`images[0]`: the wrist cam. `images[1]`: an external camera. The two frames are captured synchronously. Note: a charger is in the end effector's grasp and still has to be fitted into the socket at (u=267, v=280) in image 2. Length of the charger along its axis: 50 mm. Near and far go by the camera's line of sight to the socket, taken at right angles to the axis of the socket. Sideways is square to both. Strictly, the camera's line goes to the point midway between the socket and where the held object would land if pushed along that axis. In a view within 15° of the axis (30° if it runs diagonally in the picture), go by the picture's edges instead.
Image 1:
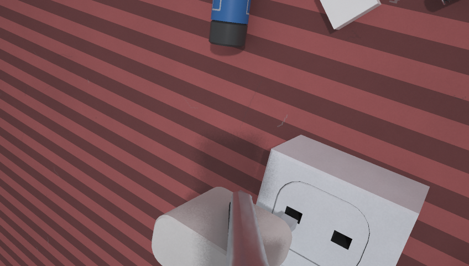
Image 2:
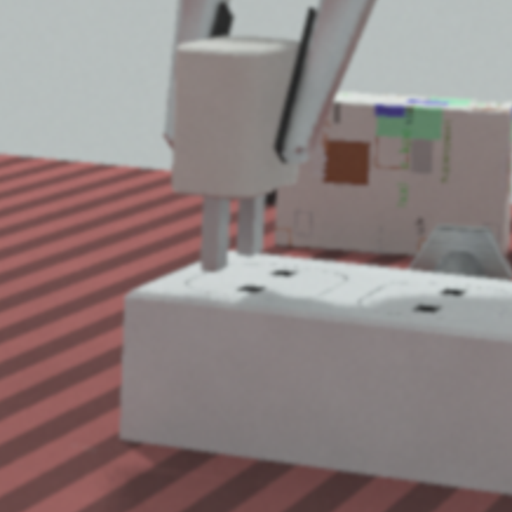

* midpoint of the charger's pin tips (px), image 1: [267, 208]
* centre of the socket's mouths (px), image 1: [316, 227]
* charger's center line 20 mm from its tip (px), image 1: [243, 226]
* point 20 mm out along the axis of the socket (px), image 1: [297, 247]
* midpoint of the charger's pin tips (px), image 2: [231, 262]
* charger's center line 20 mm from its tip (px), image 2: [235, 174]
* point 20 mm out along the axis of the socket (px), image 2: [271, 196]
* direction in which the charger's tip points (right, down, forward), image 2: [-0.04, 1.00, 0.09]
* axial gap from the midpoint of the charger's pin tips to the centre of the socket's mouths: 7.5 mm
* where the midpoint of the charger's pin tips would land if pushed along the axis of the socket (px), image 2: [230, 294]
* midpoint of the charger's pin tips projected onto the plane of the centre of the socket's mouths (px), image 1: [275, 202]

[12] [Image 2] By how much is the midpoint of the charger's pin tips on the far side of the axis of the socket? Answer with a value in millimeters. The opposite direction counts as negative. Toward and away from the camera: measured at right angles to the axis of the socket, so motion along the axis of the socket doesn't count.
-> -18.5

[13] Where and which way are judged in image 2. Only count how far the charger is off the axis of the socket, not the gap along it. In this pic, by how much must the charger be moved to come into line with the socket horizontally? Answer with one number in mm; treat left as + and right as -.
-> -8.4 mm

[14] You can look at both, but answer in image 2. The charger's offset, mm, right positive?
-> -8.4 mm

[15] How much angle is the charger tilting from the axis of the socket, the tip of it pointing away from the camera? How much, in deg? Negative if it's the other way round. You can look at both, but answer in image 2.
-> 0.1
